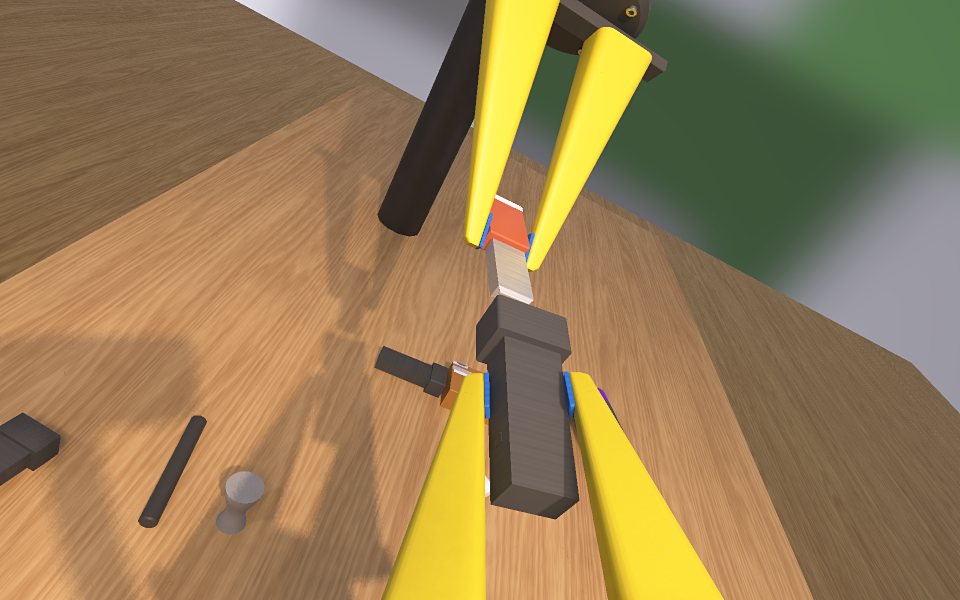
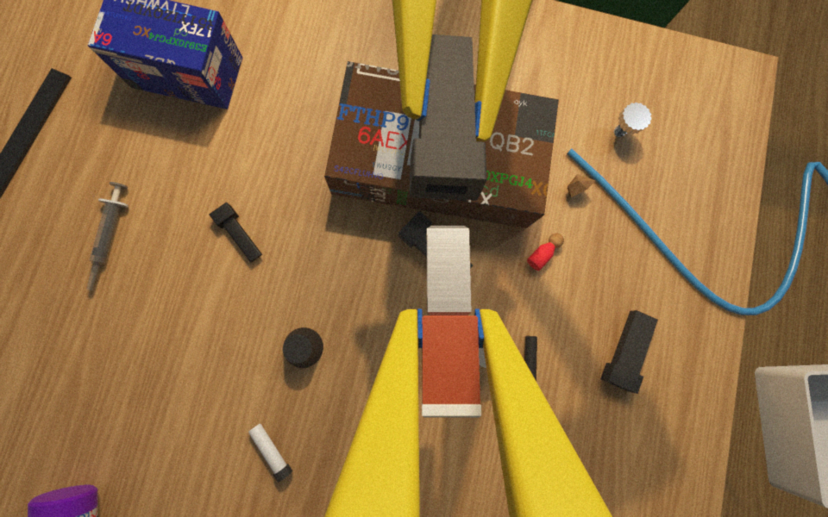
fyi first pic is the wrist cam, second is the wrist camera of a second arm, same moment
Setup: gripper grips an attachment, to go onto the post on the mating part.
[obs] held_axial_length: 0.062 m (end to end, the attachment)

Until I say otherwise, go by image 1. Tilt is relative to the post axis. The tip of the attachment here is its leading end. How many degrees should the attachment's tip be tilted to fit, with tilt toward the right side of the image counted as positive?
-3°
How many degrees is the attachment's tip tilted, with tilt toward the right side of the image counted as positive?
3°
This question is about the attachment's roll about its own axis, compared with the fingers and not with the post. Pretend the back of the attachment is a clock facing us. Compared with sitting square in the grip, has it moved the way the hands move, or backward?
It has moved the way the hands move, 27°.
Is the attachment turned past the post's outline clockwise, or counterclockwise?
counterclockwise
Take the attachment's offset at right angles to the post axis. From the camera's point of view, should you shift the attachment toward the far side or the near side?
The far side
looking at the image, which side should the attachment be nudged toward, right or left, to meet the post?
left
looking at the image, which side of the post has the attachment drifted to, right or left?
right
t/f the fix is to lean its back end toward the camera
true
